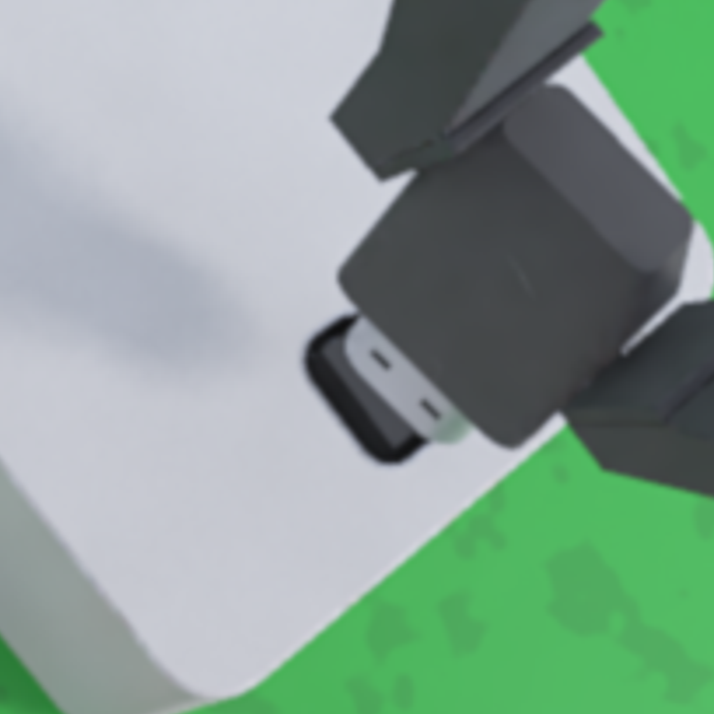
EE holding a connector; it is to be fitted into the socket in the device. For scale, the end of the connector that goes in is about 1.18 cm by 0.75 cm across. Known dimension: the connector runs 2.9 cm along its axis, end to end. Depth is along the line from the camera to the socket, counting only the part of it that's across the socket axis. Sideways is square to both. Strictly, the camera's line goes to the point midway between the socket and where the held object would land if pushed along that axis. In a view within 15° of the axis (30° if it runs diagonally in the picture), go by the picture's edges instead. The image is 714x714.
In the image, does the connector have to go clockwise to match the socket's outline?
Yes.

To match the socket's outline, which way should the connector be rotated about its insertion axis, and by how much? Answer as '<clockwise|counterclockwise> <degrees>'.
clockwise 4

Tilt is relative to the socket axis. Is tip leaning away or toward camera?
toward

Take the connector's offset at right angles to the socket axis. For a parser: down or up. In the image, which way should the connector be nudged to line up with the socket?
up

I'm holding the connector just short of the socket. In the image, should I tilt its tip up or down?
Up

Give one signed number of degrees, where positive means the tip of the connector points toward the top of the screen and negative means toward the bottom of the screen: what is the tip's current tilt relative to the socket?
-12

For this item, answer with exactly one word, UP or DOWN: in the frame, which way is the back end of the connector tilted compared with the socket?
UP
